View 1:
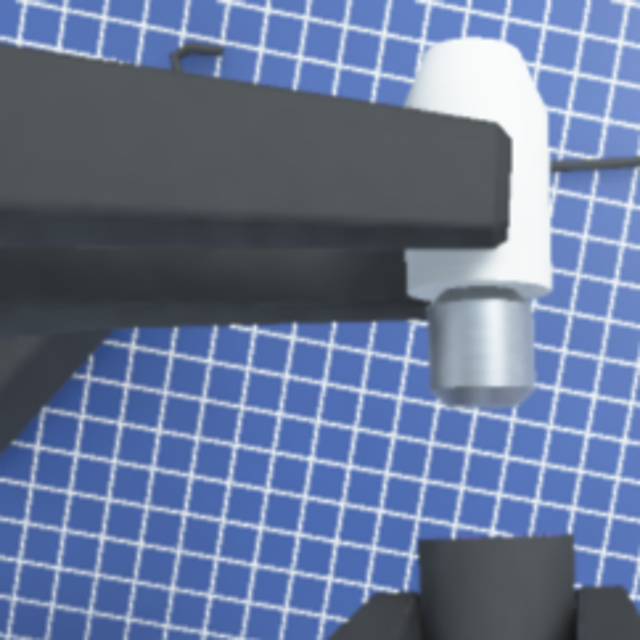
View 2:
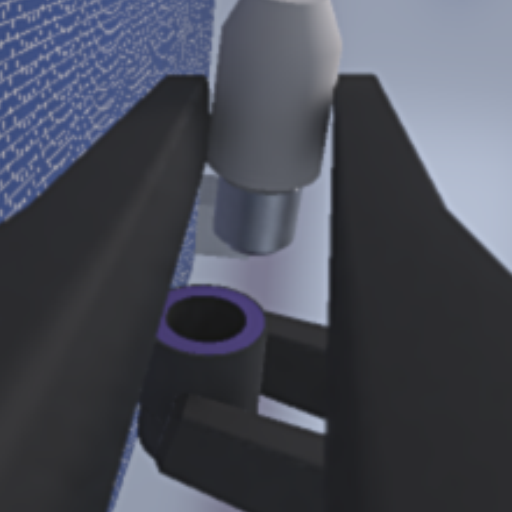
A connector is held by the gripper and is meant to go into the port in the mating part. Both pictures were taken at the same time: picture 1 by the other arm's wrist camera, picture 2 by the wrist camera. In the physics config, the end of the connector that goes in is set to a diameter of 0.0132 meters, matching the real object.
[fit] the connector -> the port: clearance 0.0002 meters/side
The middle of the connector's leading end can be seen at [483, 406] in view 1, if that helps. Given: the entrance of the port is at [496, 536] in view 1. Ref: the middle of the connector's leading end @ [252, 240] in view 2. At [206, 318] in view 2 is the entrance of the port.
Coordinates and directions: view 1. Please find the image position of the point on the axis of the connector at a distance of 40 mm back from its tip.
[473, 73]
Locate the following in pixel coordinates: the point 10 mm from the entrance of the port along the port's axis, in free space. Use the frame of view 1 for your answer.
[493, 460]
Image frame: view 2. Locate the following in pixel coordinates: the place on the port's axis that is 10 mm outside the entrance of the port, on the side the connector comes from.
[210, 267]
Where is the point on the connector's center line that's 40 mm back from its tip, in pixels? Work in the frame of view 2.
[287, 2]
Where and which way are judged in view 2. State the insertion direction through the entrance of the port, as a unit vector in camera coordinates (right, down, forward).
[-0.12, 0.90, 0.42]
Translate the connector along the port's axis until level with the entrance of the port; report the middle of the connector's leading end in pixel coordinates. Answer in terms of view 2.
[243, 325]
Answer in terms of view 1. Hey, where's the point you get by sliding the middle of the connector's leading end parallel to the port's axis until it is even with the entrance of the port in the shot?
[487, 537]
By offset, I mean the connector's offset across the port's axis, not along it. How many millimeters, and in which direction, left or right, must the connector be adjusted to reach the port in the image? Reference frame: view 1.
1.0 mm, right
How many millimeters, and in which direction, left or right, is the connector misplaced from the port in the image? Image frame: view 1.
1.0 mm, left
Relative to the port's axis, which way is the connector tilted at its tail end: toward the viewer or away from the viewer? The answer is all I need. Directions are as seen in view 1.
toward
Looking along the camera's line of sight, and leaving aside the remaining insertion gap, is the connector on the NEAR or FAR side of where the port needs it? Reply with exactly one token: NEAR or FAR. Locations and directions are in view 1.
NEAR
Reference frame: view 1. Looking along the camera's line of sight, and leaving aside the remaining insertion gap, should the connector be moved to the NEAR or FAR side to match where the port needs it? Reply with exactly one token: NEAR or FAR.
FAR
